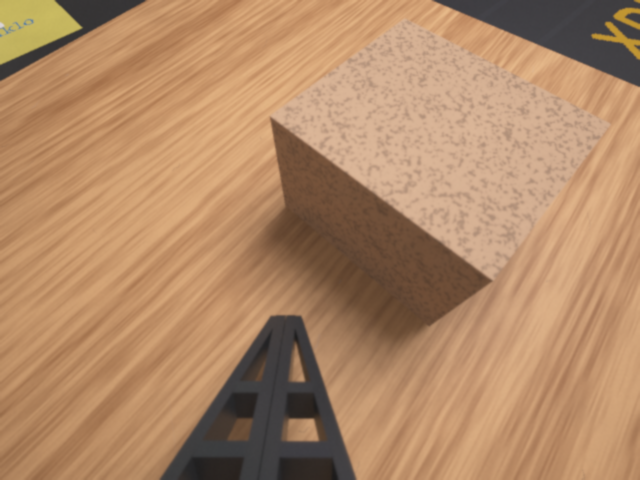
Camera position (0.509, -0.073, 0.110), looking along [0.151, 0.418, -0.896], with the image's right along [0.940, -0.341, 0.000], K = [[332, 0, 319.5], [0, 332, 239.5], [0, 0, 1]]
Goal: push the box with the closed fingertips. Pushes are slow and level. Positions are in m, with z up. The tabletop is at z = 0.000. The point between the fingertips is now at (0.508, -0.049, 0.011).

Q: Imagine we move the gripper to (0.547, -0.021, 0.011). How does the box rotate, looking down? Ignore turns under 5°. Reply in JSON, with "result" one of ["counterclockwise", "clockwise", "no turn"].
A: {"result": "clockwise"}

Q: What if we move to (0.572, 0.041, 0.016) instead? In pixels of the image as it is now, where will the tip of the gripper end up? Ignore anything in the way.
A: (367, 67)
